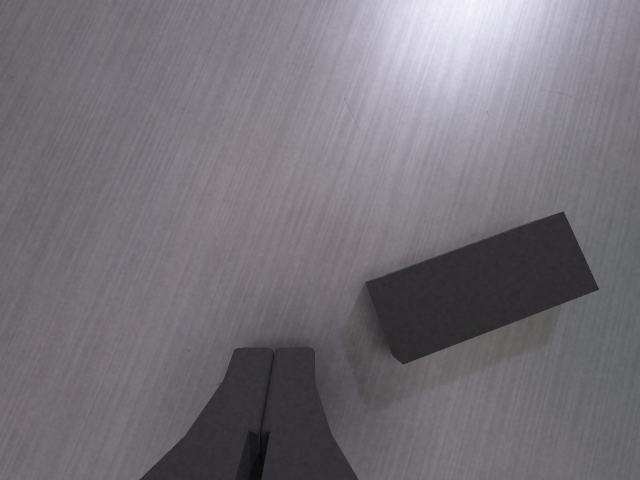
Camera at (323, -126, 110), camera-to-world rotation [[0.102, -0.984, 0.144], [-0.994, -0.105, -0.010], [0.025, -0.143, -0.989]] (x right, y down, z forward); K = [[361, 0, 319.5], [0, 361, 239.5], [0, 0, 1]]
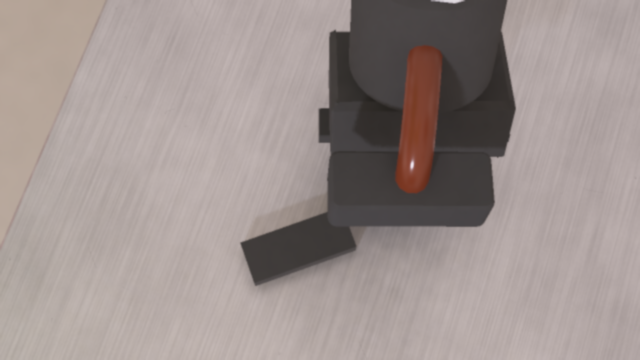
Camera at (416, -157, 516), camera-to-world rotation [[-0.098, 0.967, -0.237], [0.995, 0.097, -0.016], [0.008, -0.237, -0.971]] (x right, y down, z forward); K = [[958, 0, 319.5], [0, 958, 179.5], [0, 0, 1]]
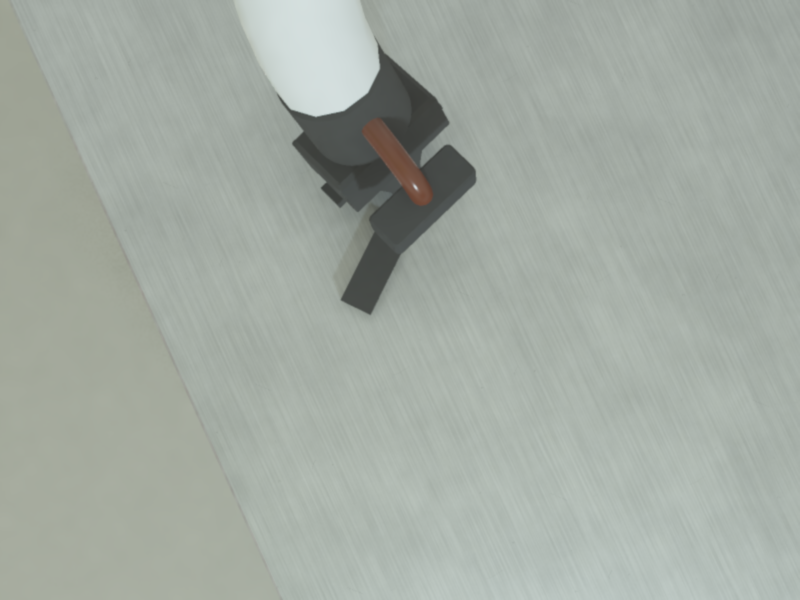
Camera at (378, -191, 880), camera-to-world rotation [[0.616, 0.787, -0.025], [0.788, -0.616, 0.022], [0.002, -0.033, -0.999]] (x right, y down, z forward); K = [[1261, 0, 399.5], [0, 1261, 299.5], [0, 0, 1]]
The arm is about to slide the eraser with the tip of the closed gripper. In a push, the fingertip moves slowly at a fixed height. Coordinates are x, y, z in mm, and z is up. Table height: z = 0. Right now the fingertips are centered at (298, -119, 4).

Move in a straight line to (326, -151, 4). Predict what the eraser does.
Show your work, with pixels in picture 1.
The push goes from (275, 376) to (396, 290).
In picture 1, it goes mostly right.
The center of mass is at (475, 285).
The push's line passes above the center of mass.
Pushing right, above the center of mass, turns it clockwise.
Answer: It slides, and turns clockwise by about 15° (seen from above).

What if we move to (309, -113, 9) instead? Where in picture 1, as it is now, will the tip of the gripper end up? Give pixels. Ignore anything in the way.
(257, 338)

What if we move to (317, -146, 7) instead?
(380, 318)

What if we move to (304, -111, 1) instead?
(251, 352)
